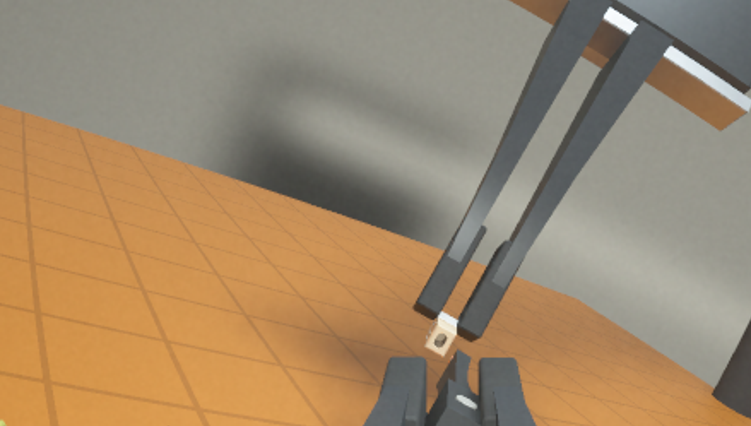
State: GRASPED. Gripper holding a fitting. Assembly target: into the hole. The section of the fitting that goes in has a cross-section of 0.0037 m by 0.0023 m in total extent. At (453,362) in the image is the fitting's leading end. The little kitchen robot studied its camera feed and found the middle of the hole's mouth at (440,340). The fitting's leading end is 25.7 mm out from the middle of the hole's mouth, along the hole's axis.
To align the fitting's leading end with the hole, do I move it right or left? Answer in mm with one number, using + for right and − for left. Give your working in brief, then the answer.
Tip at (453,362), hole at (440,340)
Gap along the axis ≈ 25.7 mm
Pushed straight in, it lands at (454,341)
Its miss has a component of 14.2 px right
Scale that way ≈ 3.64 px/mm
Offset = 14.2 / 3.64 = 3.9 mm
Answer: -3.9
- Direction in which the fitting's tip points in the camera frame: [-0.02, -0.21, 0.98]
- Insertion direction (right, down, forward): [-0.02, -0.21, 0.98]
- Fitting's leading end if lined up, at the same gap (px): (437,361)
